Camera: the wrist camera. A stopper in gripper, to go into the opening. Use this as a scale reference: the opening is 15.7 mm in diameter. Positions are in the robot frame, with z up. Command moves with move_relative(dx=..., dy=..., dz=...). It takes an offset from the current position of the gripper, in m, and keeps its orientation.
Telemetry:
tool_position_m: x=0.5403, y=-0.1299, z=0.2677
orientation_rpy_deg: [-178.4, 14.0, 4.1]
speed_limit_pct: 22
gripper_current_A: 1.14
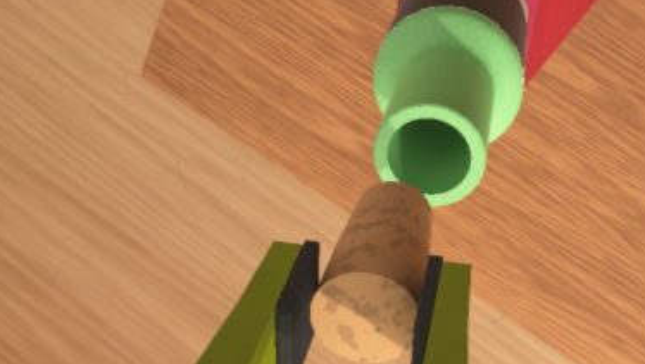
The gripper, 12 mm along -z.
move_relative(dx=0.0000, dy=0.0000, dz=-0.0120)
